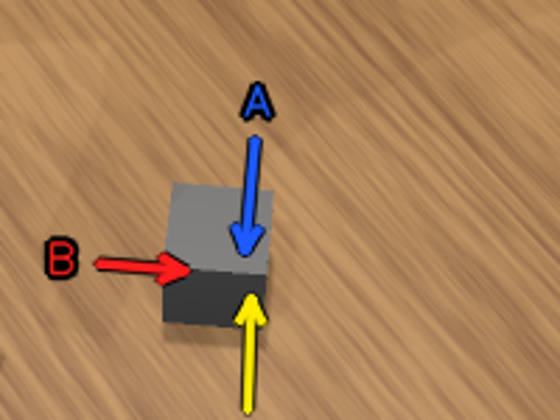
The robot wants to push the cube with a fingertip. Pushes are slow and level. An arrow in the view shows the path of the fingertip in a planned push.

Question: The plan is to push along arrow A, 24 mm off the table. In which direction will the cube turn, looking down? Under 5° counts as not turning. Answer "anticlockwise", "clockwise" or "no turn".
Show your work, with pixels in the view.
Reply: The push goes from (255, 140) to (244, 250).
In the view, it goes mostly down.
The center of mass is at (217, 256). Projected to the push's height, it's at (218, 245).
The push's line passes right of the center of mass.
Pushing down, right of the center of mass, turns it clockwise.
Answer: clockwise
